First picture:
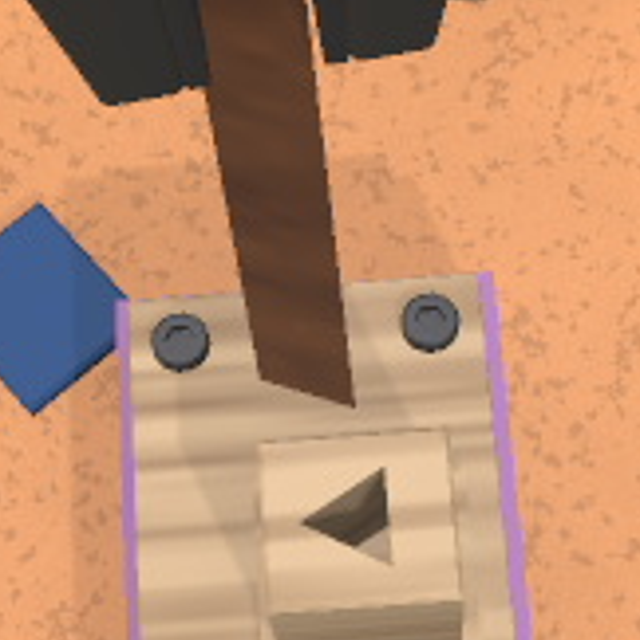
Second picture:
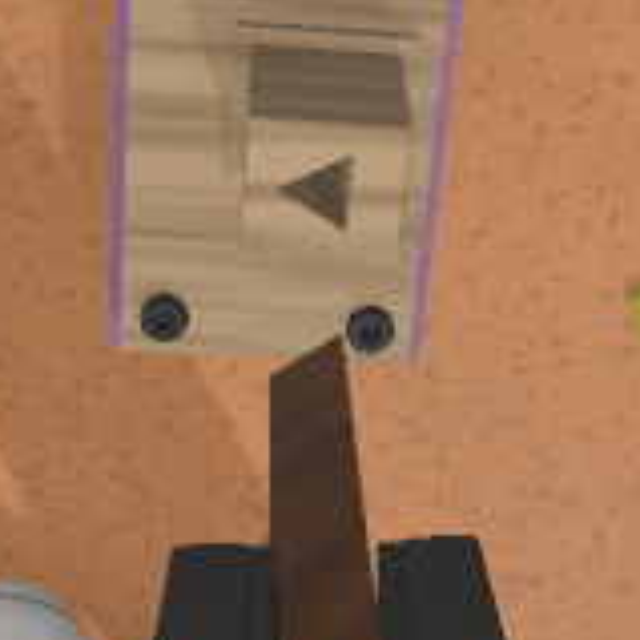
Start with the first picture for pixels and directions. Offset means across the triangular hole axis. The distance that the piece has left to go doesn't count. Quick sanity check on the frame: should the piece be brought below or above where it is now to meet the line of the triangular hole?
Below
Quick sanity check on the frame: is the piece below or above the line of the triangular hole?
Above
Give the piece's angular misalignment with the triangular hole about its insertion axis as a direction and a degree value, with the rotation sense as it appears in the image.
anticlockwise 6 deg
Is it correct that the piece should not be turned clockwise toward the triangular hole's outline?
No
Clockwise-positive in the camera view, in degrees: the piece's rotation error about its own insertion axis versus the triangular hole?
-6°
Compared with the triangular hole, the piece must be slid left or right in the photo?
Right
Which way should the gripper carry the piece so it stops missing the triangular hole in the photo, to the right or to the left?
It should carry it to the right.
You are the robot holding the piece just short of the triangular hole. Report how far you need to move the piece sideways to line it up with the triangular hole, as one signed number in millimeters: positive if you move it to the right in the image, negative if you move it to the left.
+2 mm
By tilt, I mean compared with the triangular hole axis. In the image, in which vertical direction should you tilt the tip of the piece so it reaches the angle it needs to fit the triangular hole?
Up
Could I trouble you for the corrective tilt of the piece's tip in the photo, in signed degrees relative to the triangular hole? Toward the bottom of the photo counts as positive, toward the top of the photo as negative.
-11°
